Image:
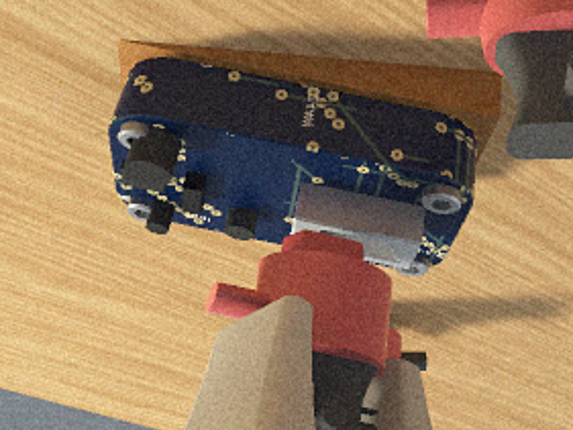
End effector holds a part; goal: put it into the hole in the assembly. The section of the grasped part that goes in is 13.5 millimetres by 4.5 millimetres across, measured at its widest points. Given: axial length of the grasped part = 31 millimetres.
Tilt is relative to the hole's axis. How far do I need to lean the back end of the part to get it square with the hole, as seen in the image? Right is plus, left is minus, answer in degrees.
-4°
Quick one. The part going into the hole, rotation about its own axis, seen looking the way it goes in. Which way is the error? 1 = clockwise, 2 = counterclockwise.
1
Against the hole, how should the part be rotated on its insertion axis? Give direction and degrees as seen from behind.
Anticlockwise 13°
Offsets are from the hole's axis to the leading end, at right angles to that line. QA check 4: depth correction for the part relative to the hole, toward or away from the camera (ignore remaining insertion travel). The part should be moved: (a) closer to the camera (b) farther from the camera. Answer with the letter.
b
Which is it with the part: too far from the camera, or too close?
Too close to the camera, 6 mm.
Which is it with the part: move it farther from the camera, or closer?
Move it farther from the camera, 6 mm.
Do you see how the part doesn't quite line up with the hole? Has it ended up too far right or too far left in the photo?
It's ended up too far left.
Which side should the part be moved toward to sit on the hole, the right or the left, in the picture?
right
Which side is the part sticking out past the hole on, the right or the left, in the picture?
left
